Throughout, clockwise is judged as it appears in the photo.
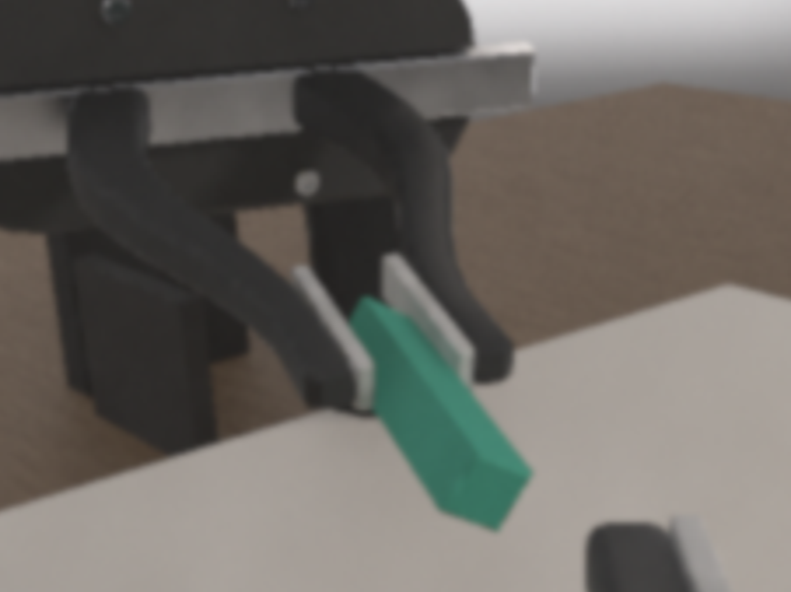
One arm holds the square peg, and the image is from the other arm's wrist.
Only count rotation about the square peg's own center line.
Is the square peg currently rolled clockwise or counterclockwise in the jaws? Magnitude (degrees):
clockwise, 31°
